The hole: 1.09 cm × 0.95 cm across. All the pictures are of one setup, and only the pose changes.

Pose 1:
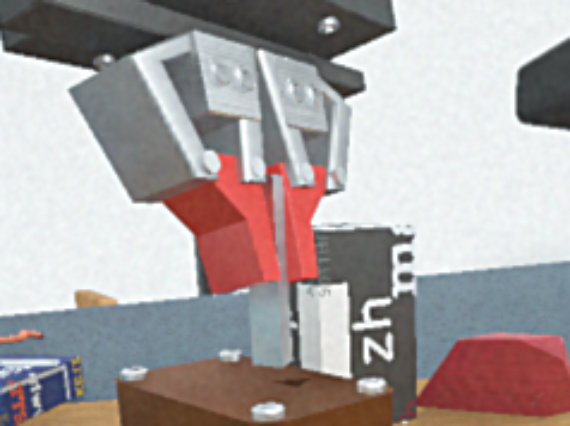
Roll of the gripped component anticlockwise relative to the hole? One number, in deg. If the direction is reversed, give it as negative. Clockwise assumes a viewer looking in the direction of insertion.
8.3
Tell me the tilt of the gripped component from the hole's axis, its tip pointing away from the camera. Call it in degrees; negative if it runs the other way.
-1.8
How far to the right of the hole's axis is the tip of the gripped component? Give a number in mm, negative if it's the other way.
-4.1
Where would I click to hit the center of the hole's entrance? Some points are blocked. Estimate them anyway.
[293, 382]
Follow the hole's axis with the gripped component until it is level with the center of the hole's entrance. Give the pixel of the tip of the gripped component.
[276, 385]

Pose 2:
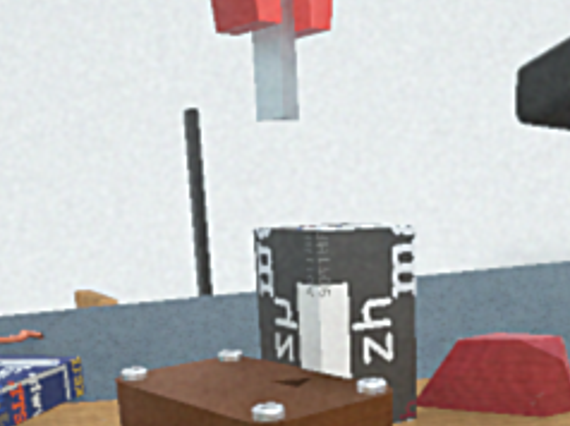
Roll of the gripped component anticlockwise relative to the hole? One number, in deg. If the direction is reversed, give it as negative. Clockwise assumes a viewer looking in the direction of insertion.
0.0
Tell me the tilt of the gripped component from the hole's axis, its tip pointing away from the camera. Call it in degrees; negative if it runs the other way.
0.0
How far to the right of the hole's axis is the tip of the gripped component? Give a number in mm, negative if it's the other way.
0.0
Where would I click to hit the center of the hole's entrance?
[293, 382]
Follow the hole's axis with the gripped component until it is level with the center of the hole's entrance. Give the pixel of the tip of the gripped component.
[293, 382]

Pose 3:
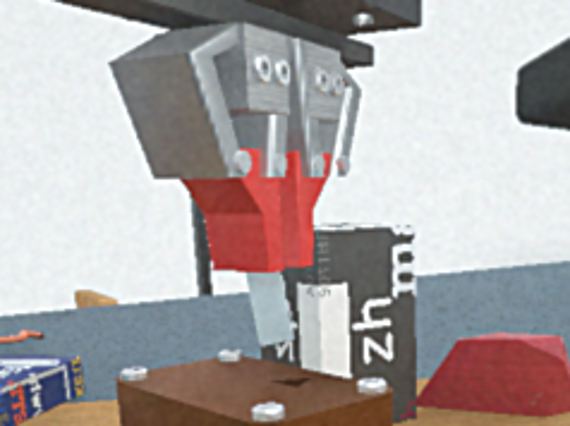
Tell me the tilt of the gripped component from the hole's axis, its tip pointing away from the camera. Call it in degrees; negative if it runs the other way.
-11.6
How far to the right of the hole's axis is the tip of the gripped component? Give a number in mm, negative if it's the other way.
-2.1
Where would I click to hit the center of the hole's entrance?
[293, 382]
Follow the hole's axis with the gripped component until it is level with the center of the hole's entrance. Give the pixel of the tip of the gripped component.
[284, 380]

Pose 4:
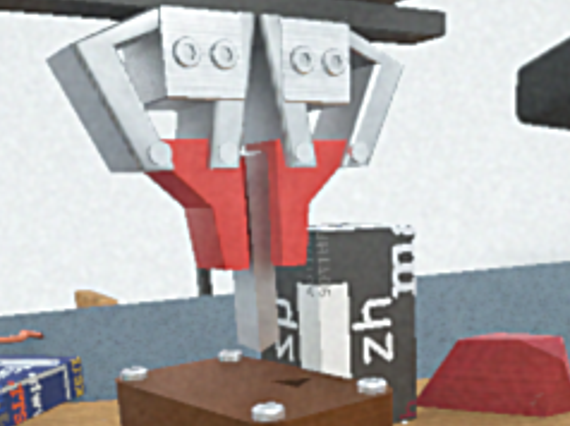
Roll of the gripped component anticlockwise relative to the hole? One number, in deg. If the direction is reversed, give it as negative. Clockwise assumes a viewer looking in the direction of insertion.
-4.9
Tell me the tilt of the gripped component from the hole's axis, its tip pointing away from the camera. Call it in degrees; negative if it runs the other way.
7.0
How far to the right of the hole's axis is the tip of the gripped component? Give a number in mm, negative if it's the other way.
-7.9
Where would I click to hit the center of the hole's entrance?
[293, 382]
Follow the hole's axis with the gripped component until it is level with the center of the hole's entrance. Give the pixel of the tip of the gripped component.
[261, 386]
